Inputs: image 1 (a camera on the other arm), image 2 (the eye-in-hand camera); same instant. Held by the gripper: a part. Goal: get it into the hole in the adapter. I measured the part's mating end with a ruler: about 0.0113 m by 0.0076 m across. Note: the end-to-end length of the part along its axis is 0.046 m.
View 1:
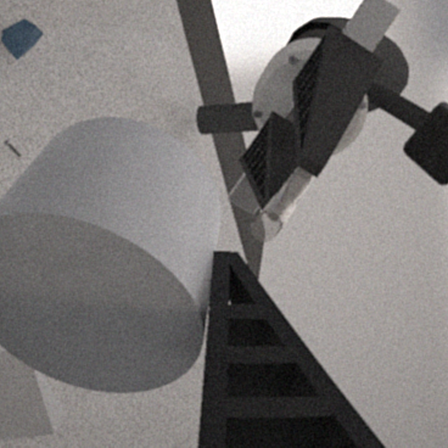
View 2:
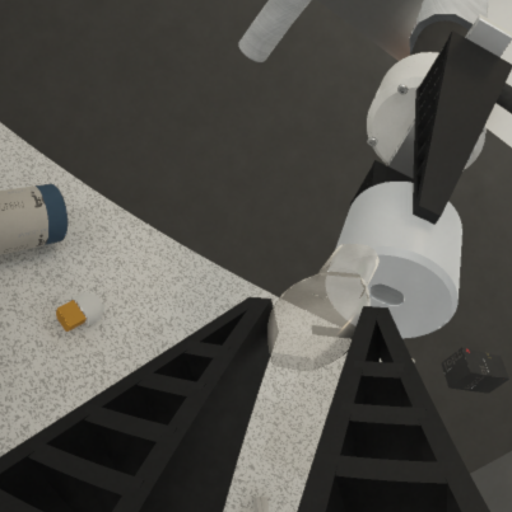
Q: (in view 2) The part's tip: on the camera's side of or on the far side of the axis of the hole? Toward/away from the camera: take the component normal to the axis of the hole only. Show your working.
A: View 2: leading end at (356, 257), hole at (386, 295)
View 1: leading end at (266, 227), hole at (132, 209)
Let g be the gap along the axis, d the offset away from view 2's camera, and s the offset to the right in view 2
s ≈ -10.6 mm
In view 2 it looks -7.5 mm out along the axis: 0.74 g + 0.67 d + 0.03 s = -7.5
In view 1 it looks 36.9 mm across the axis (right is positive): -0.99 d - 0.15 s = 36.9
Solving: g = 22.6 mm, d = -35.7 mm
Answer: camera's side

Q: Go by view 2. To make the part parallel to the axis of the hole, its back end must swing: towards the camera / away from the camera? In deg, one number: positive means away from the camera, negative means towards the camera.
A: 19

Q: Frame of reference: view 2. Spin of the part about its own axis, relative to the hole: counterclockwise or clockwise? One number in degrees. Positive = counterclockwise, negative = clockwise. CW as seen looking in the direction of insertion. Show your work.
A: Across its leading end, its midline runs from (336, 256) to (377, 259)
Matched to the hole, that would run from (338, 246) to (375, 268)
So it's rolled about 29° counterclockwise
Answer: 29

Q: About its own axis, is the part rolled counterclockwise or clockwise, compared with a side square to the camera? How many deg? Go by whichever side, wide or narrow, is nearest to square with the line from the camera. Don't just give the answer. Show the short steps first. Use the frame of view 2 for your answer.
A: Across its leading end, its midline runs from (336, 256) to (377, 259)
Square to the camera, that would run from (338, 246) to (375, 269)
So it's rolled about 31° counterclockwise
Answer: 31 degrees counterclockwise
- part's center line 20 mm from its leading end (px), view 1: (284, 202)
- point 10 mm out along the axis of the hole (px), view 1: (141, 186)
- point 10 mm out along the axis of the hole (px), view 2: (382, 318)
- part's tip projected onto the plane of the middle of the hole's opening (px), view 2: (373, 203)
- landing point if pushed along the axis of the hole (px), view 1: (266, 280)

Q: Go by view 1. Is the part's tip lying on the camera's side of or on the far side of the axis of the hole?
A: far side

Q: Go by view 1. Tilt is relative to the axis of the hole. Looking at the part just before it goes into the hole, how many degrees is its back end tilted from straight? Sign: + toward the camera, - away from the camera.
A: -8°

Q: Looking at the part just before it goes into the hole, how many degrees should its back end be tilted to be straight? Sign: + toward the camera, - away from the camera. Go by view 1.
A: +8°
